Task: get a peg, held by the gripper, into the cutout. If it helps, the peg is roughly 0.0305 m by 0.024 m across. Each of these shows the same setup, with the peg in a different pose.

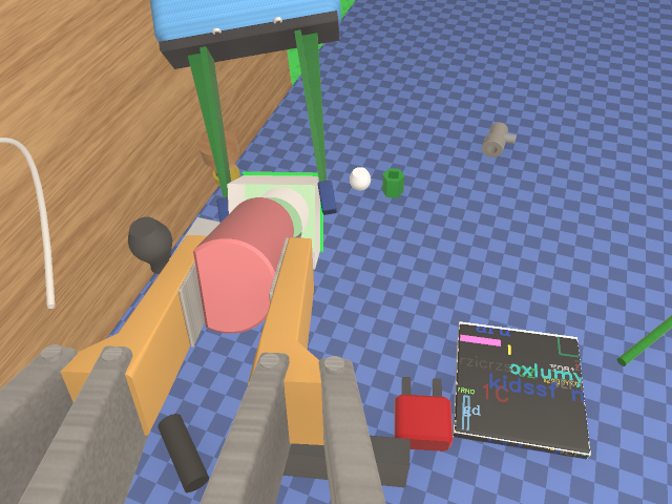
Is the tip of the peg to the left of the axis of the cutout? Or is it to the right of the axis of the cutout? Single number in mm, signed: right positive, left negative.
-0.4
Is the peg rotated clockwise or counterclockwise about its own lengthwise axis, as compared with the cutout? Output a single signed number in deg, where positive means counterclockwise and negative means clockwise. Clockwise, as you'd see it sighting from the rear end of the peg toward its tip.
6

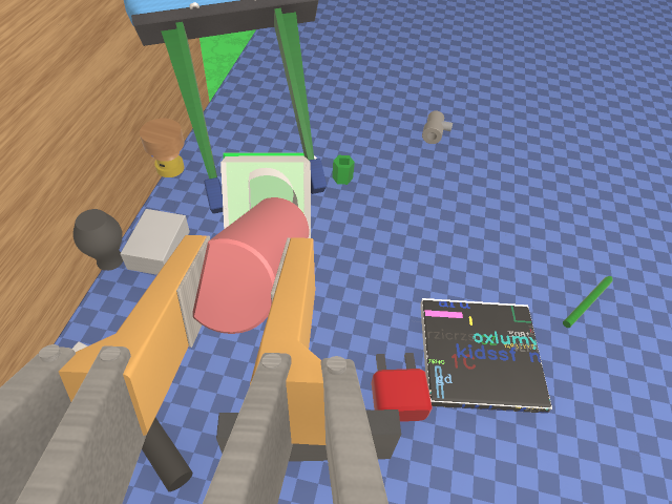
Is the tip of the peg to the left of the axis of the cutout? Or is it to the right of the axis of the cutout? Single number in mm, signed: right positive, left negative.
3.3
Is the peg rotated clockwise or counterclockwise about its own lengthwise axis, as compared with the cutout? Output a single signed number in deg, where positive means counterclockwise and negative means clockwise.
-15

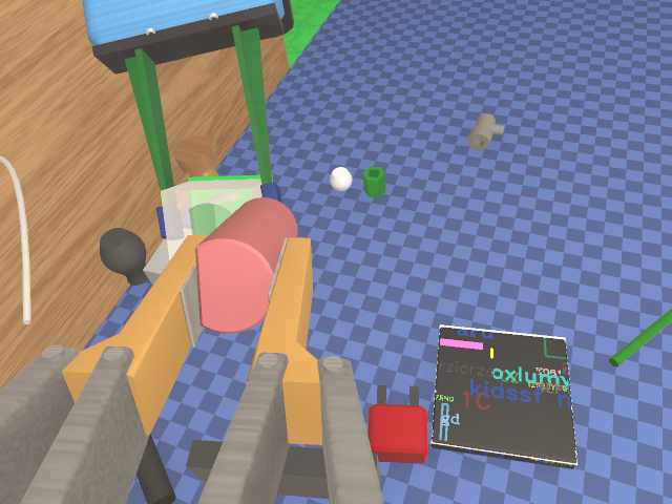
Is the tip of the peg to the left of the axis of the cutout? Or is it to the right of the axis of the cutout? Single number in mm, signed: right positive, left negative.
29.3
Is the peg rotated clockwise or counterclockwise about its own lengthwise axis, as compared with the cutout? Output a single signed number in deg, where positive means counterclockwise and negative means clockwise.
-3

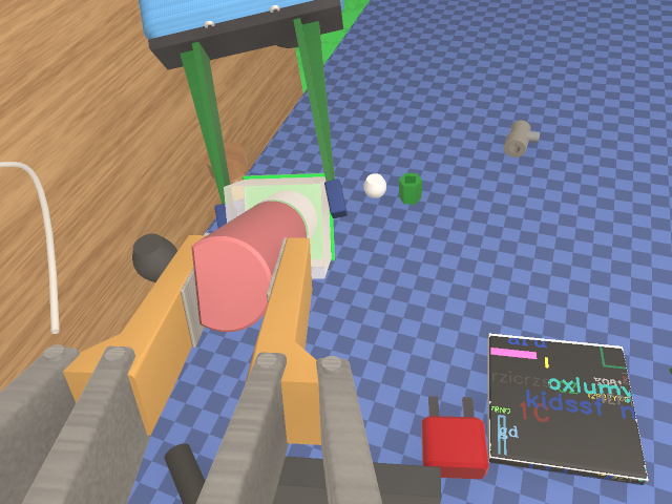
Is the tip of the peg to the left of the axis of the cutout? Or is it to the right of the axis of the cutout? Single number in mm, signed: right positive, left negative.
-0.2
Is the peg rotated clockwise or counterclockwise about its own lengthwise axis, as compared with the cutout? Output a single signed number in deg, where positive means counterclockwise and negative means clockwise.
0

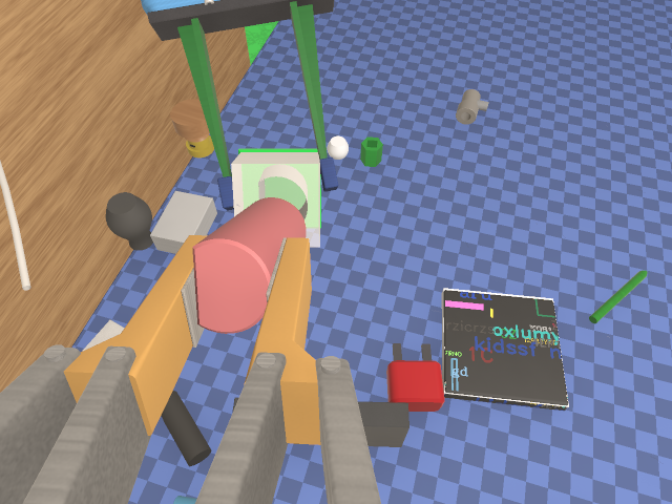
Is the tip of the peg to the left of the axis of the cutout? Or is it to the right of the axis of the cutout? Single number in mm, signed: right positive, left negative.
-0.1
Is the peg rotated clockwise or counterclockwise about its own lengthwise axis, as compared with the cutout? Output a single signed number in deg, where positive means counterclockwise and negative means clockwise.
0
